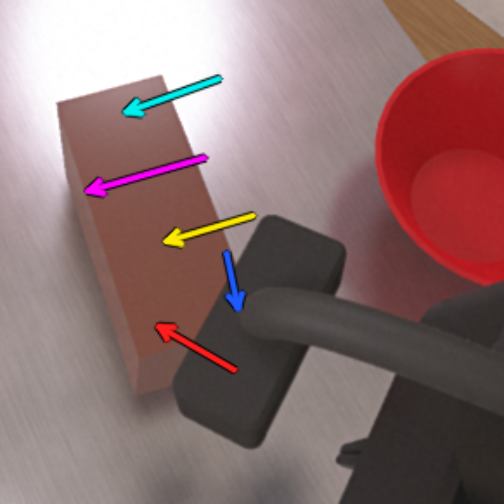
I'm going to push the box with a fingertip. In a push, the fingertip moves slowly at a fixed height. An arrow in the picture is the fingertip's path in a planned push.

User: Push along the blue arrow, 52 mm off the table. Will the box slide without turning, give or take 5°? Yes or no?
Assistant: Yes
